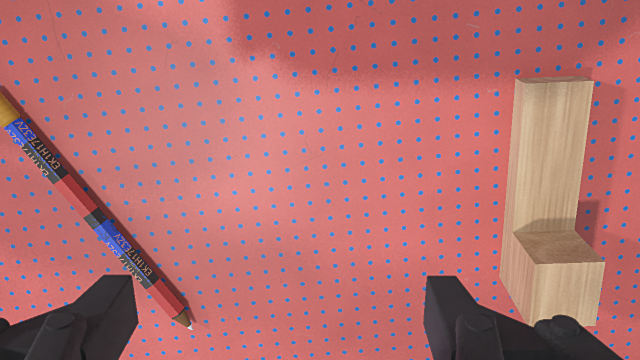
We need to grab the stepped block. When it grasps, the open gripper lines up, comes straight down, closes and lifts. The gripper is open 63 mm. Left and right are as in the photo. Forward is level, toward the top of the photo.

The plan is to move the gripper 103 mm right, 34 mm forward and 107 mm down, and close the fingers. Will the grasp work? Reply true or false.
false

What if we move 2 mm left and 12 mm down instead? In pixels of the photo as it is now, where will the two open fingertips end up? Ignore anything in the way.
(144, 271) and (408, 272)
